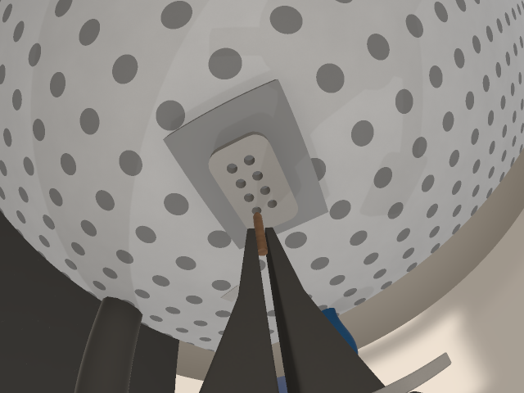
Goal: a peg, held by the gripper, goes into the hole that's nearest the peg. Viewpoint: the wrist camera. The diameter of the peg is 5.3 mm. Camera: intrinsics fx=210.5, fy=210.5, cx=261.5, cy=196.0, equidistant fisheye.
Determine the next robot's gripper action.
It's lined up and straight, so push it straight in.
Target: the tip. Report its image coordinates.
[257, 213]
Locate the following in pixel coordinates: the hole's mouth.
[256, 210]
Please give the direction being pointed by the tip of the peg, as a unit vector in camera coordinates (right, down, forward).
[-0.10, -0.51, 0.85]
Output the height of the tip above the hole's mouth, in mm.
3.0 mm
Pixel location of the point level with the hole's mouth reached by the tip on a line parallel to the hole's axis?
[256, 210]
